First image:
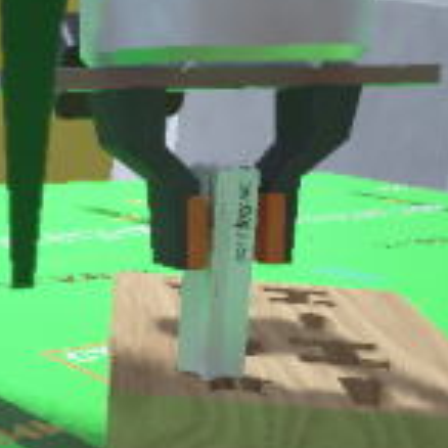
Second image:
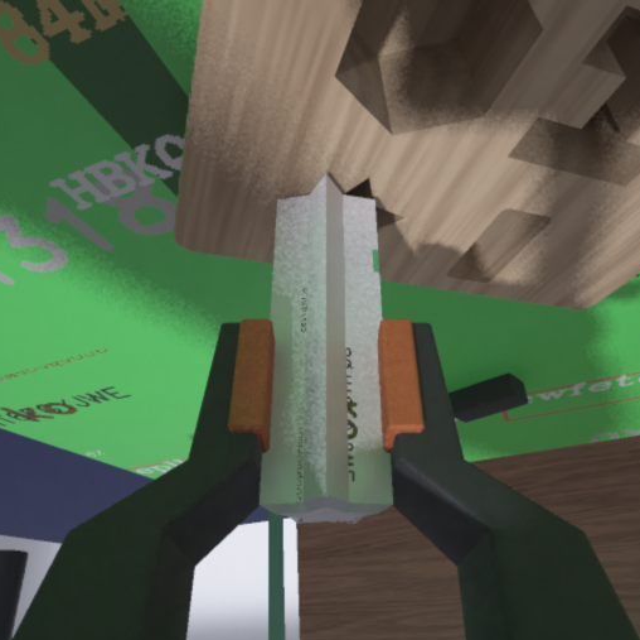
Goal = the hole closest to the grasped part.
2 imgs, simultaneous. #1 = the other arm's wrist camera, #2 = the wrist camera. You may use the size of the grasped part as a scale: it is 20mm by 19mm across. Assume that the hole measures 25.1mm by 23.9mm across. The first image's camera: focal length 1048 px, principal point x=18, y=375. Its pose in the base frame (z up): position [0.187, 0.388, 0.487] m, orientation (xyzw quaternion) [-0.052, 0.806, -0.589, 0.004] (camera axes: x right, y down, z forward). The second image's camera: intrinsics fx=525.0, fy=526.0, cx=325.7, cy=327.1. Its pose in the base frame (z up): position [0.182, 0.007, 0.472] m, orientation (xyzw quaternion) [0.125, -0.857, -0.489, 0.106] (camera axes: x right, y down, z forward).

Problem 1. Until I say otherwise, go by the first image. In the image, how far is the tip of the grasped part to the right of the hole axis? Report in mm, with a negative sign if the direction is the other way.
-6.6
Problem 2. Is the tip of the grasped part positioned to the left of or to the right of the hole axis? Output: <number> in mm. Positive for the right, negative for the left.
-6.6
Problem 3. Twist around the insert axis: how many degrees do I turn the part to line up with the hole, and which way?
19°, clockwise
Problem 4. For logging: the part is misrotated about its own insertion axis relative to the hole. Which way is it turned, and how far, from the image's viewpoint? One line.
counterclockwise 19 degrees
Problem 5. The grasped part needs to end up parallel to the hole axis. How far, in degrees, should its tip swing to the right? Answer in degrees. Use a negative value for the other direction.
-3
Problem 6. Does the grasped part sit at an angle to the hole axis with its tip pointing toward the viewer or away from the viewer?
Away
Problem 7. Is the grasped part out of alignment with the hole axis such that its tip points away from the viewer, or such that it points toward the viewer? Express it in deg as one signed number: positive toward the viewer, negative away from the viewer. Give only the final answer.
-2
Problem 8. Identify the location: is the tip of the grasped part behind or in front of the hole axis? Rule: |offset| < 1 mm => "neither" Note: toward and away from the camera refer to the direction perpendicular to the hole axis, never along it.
Behind
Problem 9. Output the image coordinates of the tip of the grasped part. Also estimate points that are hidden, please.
x=211, y=373
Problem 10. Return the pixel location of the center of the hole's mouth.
x=233, y=381
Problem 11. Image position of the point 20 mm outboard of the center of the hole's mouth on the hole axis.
x=241, y=315
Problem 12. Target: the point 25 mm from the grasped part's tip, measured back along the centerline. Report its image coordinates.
x=217, y=292
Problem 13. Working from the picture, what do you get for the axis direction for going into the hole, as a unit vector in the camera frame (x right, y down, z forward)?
[-0.05, 0.95, 0.31]
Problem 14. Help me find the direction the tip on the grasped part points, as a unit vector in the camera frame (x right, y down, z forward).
[0.00, 0.94, 0.33]
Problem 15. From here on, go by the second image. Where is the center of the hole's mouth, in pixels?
x=346, y=221
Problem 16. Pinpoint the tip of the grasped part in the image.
x=326, y=206
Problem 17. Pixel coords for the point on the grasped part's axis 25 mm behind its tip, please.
x=326, y=307
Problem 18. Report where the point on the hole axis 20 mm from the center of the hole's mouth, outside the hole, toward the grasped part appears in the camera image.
x=354, y=297
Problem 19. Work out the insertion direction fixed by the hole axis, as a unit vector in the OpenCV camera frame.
[-0.06, -0.86, 0.50]
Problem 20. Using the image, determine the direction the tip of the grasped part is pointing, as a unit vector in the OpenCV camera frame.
[0.00, -0.87, 0.49]
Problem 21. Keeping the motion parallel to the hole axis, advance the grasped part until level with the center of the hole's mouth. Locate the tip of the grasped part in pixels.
x=326, y=204
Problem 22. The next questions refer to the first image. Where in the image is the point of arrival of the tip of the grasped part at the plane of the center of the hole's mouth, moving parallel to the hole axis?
x=211, y=375
